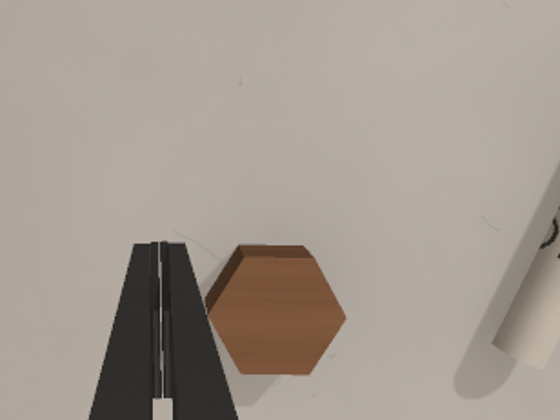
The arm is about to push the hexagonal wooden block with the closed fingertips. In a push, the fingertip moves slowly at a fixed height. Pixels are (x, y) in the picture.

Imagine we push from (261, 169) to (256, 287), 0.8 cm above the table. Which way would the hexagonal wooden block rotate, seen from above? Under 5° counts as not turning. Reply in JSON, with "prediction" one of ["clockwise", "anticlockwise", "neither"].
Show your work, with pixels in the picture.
In the picture, it goes mostly down.
The center of mass is at (272, 308).
The push's line passes left of the center of mass.
Pushing down, left of the center of mass, turns it counterclockwise.
Answer: {"prediction": "anticlockwise"}
